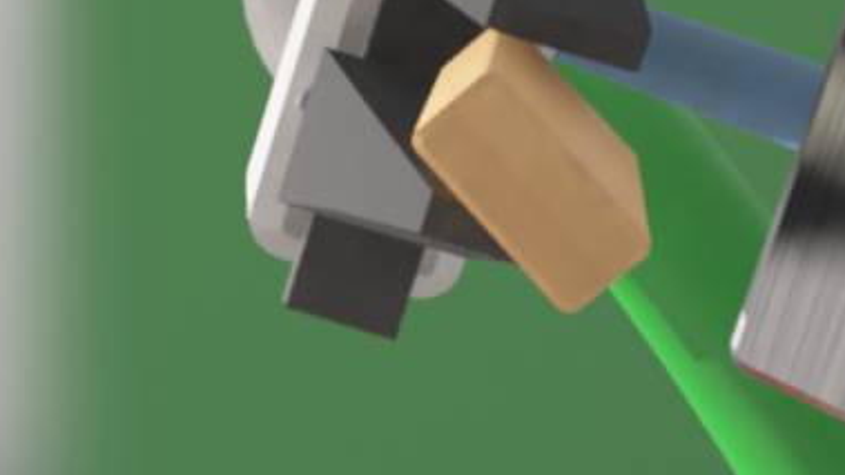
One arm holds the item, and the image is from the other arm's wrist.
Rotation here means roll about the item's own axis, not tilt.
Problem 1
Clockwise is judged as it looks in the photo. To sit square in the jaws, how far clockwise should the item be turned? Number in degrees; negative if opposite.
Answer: -31
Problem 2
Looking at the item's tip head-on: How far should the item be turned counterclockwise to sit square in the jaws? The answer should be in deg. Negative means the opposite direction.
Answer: 31
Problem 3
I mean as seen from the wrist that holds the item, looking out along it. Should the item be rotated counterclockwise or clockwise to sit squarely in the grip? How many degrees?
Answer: 31 degrees clockwise
